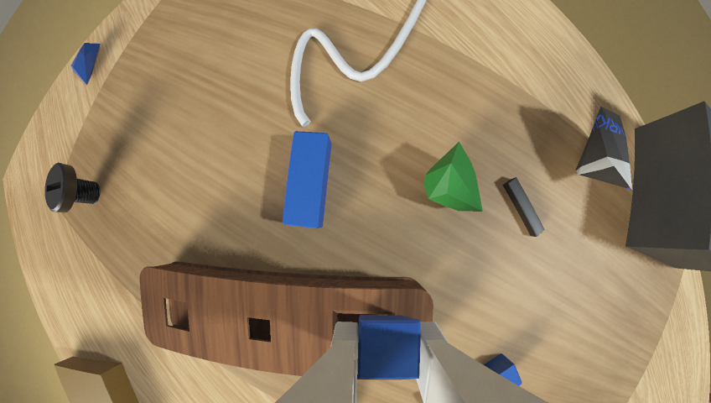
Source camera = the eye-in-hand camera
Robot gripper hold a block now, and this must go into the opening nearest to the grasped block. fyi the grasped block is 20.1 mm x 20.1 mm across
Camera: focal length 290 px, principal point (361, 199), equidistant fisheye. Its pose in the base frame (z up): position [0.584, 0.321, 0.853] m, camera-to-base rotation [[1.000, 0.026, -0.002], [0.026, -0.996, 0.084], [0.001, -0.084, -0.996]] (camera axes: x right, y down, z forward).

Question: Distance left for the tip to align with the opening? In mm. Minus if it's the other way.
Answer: 9

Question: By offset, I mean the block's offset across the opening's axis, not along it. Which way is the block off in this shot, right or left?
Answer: It's off to the right.

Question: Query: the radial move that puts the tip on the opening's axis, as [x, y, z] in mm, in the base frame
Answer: [-8.8, -3.8, 0.0]

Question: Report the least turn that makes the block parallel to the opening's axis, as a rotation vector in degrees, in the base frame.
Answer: [16, 0, 0]

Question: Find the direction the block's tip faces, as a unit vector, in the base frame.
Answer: [0.01, -0.28, -0.96]

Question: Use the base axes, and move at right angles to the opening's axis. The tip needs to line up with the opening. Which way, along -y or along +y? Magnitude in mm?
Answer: 4 mm -y

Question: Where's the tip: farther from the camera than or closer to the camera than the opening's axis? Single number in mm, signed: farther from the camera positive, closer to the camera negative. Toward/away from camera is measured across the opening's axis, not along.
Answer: -3

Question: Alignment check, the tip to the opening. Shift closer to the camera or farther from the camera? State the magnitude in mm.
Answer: 3 mm farther

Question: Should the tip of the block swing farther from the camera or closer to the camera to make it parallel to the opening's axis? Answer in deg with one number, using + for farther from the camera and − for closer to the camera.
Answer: -16.0

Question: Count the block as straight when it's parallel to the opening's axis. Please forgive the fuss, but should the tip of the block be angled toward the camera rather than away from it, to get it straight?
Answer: Yes
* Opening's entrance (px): (361, 337)
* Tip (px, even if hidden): (379, 334)
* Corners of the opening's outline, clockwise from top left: (336, 313), (388, 315), (385, 360), (336, 358)
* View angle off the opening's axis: 22.5 deg
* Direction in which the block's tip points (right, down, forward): [0.00, 0.36, 0.93]
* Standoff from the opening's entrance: 4 mm
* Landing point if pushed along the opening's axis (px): (379, 331)
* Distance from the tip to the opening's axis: 10 mm
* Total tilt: 16.0 deg
